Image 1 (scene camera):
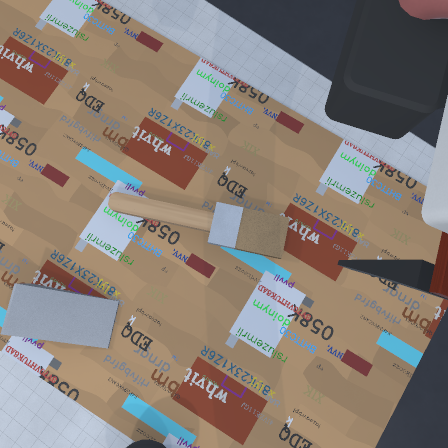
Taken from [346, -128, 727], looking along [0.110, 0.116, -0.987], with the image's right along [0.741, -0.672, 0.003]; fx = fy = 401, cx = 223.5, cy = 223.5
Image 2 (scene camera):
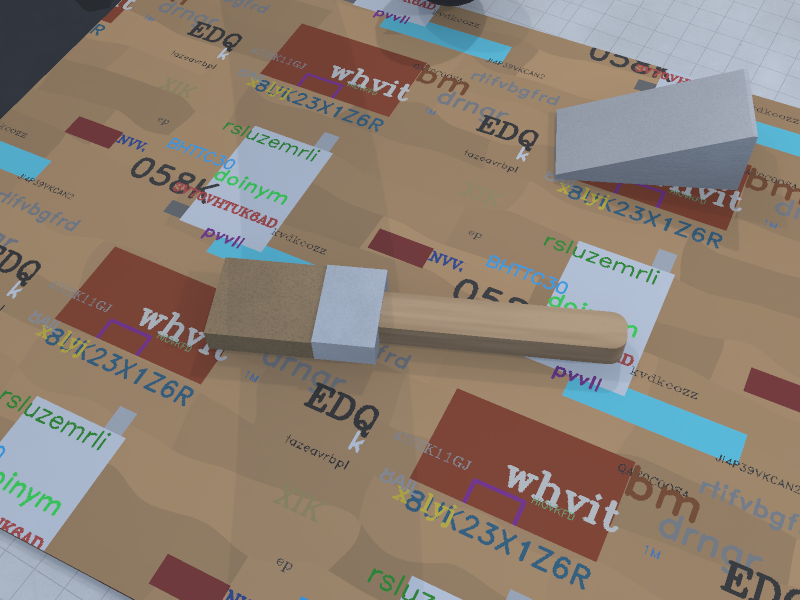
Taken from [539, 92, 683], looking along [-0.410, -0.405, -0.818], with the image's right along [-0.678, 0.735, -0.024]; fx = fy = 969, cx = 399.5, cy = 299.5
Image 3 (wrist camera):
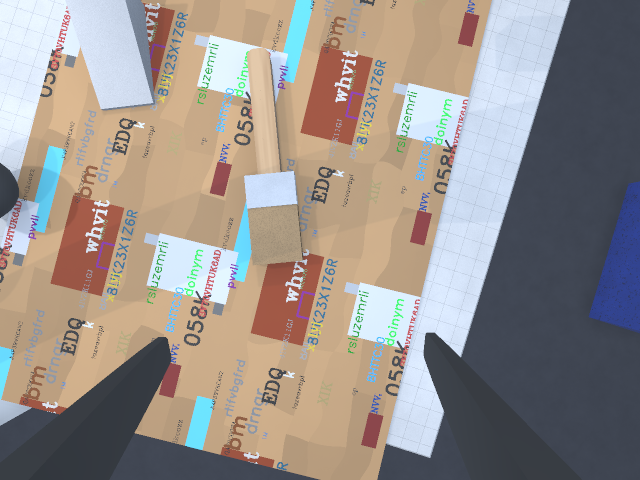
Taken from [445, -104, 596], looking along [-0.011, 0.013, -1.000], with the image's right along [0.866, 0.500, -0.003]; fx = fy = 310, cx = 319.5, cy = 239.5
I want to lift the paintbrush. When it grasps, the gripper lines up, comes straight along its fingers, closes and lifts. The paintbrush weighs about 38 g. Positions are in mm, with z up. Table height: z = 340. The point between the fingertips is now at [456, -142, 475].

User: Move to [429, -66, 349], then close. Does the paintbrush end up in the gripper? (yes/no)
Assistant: no

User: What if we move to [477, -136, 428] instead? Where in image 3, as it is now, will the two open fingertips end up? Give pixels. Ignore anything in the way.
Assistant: [251, 328] and [434, 325]

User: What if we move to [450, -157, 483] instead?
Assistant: [123, 380] and [395, 375]
